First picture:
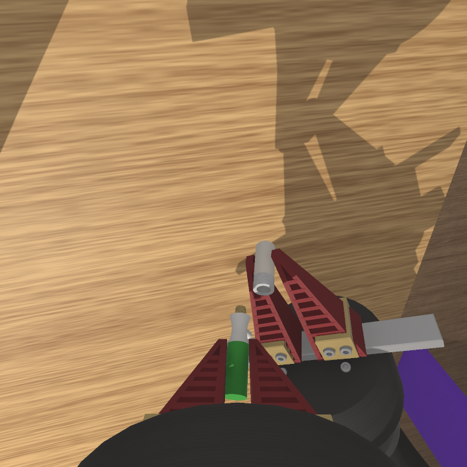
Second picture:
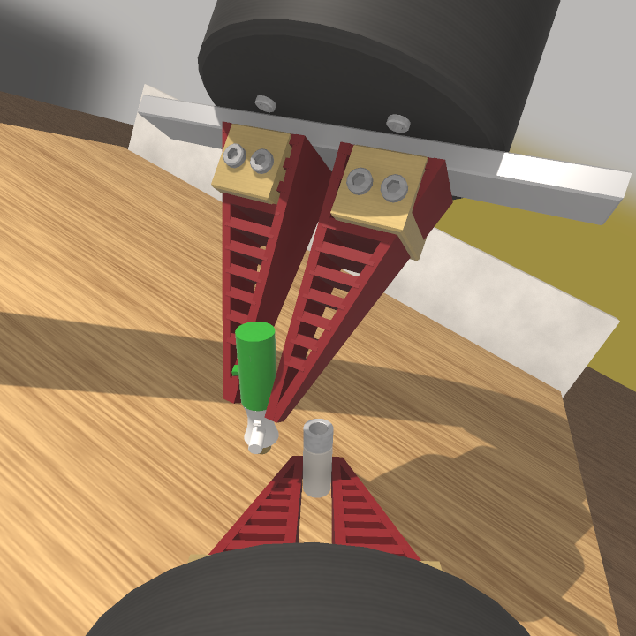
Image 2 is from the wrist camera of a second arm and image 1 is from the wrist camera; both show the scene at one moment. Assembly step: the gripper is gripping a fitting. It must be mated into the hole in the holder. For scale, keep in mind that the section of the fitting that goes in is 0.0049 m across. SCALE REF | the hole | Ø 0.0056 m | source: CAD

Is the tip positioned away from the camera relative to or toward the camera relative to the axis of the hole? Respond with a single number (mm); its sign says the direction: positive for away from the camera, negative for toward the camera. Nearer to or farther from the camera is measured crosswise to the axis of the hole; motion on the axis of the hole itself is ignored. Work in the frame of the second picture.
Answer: -8.4
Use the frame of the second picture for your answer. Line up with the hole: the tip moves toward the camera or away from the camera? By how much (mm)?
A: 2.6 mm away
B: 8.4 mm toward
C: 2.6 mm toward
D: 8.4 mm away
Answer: D
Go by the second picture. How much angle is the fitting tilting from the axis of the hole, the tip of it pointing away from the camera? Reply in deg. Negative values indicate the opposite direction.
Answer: 3
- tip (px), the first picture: (240, 307)
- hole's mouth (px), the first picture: (263, 289)
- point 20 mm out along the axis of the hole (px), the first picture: (261, 334)
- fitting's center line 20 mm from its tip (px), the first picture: (237, 351)
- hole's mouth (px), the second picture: (318, 428)
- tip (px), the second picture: (262, 448)
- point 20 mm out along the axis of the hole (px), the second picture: (320, 370)
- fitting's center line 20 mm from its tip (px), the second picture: (258, 390)
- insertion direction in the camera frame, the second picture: [-0.02, 0.90, 0.43]
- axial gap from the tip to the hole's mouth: 0.3 mm
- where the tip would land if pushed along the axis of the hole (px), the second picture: (262, 449)
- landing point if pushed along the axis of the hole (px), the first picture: (240, 307)
